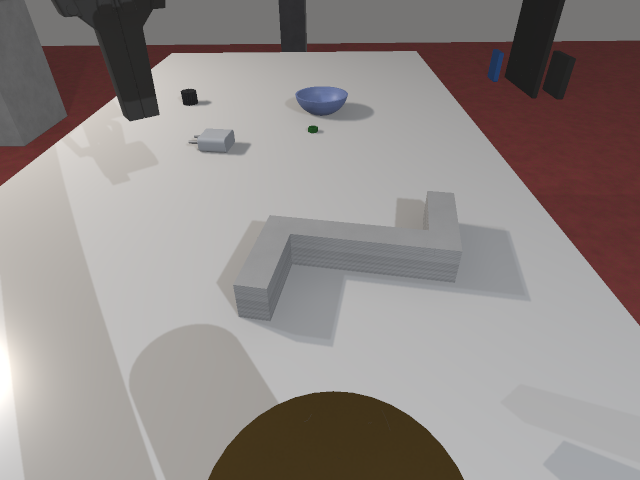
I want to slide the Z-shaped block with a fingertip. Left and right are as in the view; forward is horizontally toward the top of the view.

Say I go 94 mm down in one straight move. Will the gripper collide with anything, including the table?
No
